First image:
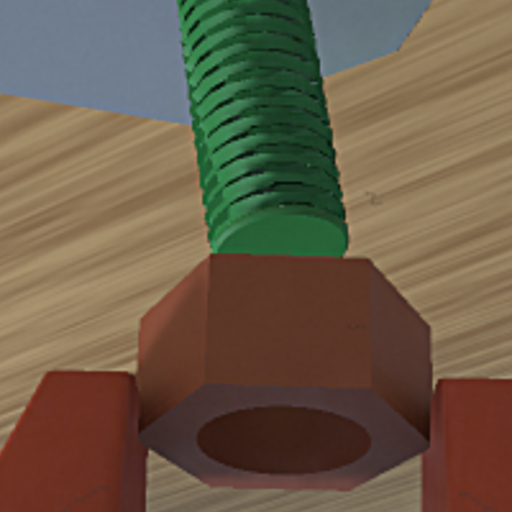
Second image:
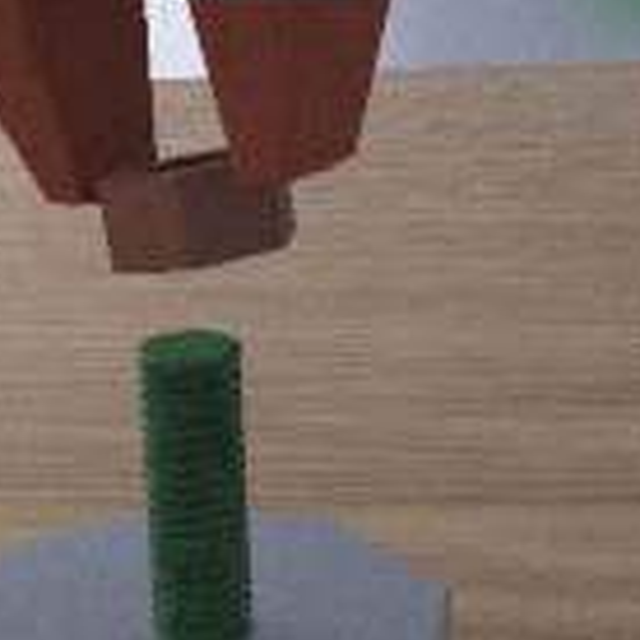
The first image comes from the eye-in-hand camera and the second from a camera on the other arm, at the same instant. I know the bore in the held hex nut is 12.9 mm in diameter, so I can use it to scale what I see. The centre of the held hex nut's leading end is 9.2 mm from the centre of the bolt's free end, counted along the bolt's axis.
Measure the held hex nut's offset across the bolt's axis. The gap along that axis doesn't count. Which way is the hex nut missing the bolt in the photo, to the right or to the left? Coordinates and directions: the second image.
It's missing it to the right.
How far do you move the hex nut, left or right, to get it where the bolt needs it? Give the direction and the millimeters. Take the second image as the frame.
2.6 mm left
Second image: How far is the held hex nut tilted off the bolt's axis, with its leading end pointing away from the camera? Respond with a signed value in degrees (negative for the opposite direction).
-5
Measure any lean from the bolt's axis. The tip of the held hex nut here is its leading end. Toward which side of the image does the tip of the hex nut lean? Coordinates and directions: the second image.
Right
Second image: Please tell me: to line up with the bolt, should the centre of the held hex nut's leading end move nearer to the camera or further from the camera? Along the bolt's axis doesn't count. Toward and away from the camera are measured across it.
Nearer
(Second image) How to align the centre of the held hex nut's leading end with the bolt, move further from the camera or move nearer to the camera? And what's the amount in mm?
4.7 mm nearer
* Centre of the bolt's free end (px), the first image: [281, 252]
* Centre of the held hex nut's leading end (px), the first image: [286, 319]
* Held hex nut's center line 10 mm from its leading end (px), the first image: [283, 440]
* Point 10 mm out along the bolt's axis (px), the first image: [298, 359]
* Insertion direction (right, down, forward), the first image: [-0.14, -0.92, 0.36]
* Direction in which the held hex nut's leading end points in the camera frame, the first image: [0.01, -0.93, 0.36]
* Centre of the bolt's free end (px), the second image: [188, 344]
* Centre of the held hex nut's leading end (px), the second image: [206, 252]
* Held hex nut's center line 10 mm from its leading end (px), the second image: [191, 163]
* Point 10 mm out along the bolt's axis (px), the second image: [183, 256]
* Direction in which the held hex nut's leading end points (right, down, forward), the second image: [0.19, 0.95, 0.24]
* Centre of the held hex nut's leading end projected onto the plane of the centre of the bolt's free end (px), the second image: [210, 330]
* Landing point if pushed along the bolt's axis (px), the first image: [270, 218]
